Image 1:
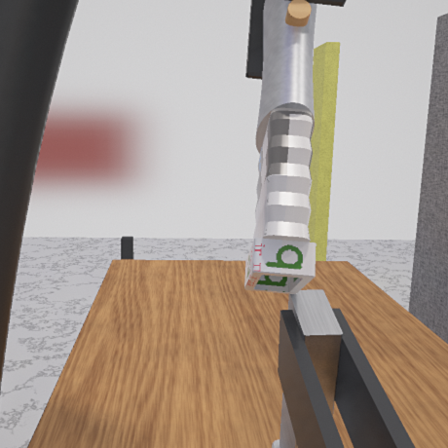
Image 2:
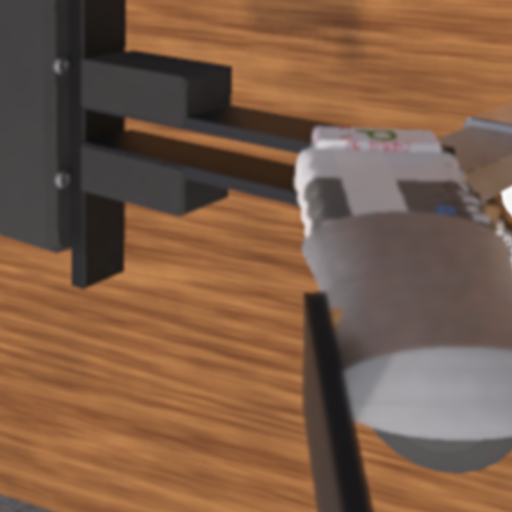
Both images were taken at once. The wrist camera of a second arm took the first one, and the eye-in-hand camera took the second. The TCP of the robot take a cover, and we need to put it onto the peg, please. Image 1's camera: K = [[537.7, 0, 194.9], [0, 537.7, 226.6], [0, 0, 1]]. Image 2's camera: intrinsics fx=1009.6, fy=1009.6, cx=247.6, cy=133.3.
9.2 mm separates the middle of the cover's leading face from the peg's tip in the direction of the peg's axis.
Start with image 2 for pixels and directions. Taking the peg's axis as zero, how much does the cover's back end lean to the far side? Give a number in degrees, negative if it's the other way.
-34
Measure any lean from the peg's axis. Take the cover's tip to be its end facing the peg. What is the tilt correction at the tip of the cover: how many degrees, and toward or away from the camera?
34° toward the camera
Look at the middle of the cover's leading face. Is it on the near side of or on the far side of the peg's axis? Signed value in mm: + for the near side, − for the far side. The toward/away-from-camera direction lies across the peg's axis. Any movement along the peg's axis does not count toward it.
4.9
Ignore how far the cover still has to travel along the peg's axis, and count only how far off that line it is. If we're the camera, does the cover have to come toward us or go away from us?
away from us
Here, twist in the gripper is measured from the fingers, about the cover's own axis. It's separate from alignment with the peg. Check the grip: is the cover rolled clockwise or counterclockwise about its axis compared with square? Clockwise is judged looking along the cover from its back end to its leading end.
clockwise
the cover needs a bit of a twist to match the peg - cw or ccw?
ccw
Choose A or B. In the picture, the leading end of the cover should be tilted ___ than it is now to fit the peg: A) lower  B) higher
A
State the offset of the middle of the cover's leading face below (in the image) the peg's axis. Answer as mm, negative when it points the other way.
-9.7
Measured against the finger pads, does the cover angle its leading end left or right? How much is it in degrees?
0°
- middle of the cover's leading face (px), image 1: (276, 284)
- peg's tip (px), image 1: (314, 310)
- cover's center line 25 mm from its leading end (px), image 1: (280, 195)
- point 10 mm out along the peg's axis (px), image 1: (317, 279)
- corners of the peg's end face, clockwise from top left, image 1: (288, 290), (323, 289), (343, 334), (304, 335)
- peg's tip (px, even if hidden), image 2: (391, 197)
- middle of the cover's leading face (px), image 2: (370, 159)
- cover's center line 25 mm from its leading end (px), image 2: (389, 207)
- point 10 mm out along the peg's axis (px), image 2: (368, 207)
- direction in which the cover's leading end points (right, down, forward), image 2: [-0.04, -0.36, 0.93]
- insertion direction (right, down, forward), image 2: [0.62, -0.17, 0.76]
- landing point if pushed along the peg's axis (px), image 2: (391, 152)
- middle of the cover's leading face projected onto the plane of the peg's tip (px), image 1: (275, 313)
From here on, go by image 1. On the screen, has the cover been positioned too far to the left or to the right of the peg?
It has been positioned too far to the left.
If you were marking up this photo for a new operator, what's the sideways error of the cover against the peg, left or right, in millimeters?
Left, 10.4 mm
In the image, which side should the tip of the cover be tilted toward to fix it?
Left
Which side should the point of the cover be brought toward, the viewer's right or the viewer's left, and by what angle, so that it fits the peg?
The viewer's left, 2°
